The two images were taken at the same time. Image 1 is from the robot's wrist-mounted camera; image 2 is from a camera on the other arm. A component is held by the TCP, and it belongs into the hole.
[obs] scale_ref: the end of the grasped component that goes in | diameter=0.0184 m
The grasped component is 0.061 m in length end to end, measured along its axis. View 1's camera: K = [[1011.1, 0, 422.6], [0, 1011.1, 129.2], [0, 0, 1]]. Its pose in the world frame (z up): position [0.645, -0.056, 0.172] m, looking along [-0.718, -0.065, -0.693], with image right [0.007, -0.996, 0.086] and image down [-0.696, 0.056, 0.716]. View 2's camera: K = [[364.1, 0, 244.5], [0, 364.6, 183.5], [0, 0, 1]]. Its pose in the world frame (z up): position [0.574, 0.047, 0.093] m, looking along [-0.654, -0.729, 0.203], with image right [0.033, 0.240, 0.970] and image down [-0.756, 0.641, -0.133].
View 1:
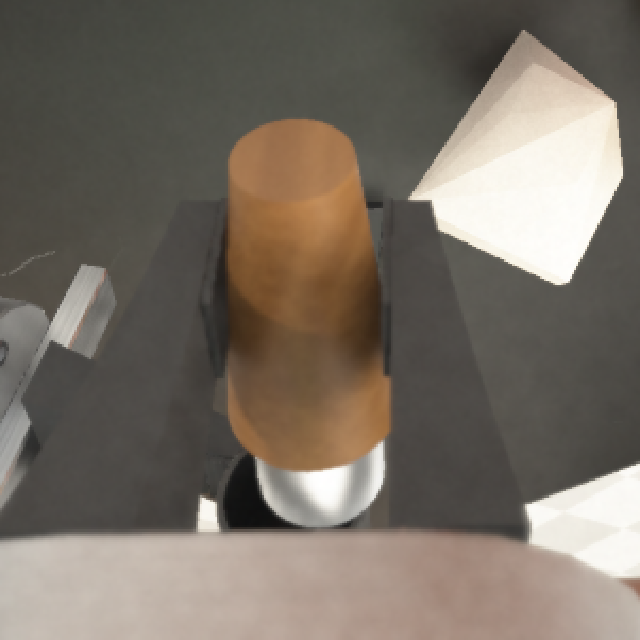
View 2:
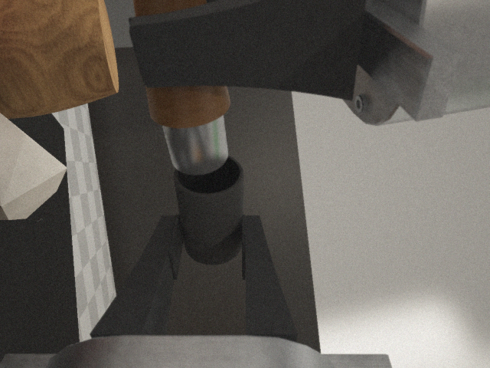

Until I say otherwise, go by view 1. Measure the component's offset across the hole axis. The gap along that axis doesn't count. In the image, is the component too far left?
No

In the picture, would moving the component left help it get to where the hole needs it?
Yes

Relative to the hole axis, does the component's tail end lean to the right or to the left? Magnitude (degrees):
1.4° right

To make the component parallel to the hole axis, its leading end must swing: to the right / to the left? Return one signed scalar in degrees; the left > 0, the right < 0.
-1.4

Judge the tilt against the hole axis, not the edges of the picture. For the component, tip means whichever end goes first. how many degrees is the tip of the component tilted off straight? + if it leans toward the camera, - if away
+4.5°

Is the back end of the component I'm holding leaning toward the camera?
No.

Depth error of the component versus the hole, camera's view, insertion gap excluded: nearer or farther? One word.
farther

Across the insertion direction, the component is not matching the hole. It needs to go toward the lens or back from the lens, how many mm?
Toward the lens, 1 mm.

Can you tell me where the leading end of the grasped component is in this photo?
[322, 472]

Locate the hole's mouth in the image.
[292, 494]

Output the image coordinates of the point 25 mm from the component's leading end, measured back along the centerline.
[312, 367]

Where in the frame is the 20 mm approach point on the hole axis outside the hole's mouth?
[279, 425]

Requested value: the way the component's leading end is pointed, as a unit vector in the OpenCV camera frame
[-0.01, 0.77, 0.64]

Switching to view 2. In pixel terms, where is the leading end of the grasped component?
[200, 157]

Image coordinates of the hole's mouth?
[208, 172]

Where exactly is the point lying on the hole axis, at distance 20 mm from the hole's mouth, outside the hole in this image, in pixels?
[204, 117]

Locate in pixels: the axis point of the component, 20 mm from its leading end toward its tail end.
[189, 102]

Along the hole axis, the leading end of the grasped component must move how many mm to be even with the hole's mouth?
3 mm

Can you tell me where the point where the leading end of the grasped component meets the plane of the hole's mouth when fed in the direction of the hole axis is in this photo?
[201, 164]

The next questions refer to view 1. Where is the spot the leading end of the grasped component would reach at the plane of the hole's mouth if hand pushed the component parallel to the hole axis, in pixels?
[323, 480]
